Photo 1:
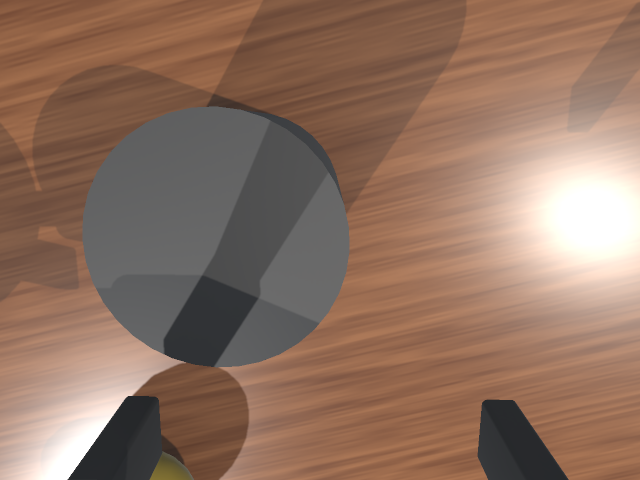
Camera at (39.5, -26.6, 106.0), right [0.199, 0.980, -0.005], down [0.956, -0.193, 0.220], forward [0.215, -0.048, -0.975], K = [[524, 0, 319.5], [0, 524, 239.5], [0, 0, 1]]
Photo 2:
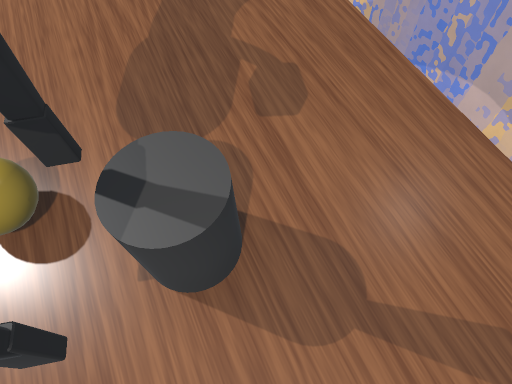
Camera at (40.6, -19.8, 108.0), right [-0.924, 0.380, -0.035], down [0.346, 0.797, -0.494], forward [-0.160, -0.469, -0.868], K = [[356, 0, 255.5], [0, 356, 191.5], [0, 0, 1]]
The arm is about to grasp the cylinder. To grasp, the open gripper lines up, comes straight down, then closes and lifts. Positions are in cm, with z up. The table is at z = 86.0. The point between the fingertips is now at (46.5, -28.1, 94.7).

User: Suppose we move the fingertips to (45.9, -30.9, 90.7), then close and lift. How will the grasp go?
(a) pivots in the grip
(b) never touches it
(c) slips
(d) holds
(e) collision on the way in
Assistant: b

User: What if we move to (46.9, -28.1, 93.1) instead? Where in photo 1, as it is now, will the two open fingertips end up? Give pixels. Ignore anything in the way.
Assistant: (183, 403) and (463, 406)

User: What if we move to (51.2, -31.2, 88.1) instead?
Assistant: (166, 451) and (364, 453)

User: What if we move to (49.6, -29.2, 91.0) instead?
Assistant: (188, 451) and (424, 453)

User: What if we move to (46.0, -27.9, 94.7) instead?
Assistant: (162, 405) and (483, 408)

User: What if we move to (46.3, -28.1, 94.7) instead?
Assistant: (159, 419) and (478, 422)
